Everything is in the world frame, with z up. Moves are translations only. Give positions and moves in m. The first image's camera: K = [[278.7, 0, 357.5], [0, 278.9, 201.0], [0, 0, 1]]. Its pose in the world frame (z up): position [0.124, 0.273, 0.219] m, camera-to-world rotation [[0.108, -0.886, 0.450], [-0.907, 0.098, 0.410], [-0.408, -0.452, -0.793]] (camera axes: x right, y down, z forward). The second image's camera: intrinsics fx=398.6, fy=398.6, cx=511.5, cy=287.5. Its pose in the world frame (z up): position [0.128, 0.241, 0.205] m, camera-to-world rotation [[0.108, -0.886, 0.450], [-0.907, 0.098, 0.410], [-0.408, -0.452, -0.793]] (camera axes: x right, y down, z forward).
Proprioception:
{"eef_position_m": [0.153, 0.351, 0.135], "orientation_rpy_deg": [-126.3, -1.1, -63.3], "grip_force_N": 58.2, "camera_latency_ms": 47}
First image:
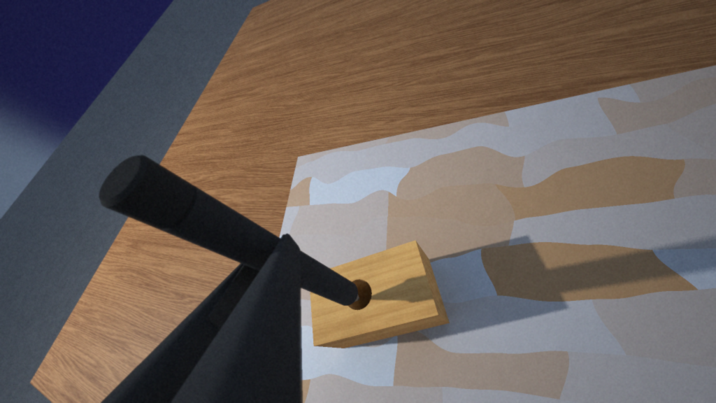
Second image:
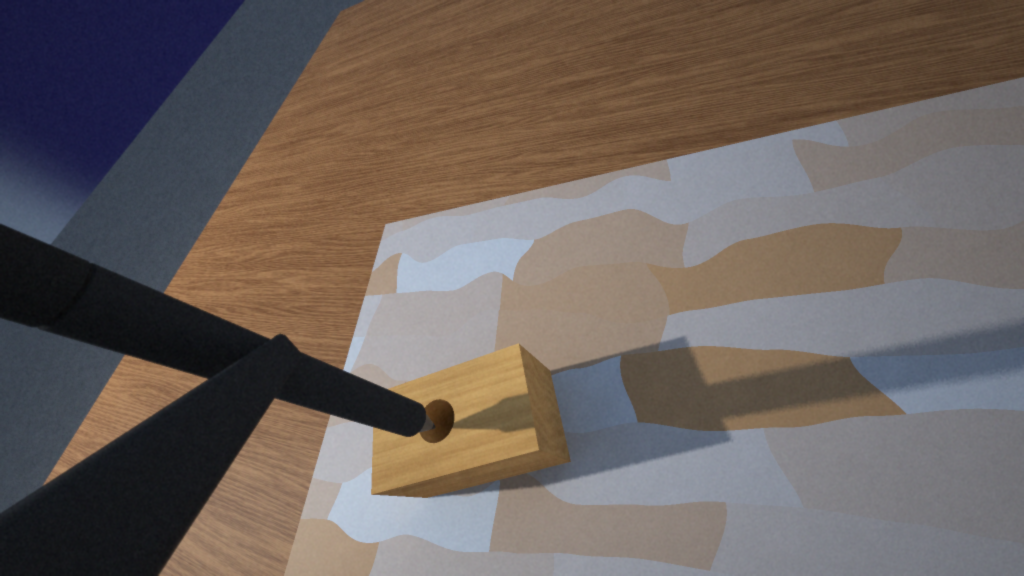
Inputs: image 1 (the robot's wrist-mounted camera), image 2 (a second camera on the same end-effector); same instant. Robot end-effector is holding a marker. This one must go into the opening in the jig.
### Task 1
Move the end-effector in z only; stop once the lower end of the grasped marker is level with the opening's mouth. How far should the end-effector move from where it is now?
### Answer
[0.000, 0.000, -0.003]
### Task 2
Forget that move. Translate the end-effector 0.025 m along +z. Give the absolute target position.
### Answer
[0.153, 0.351, 0.160]
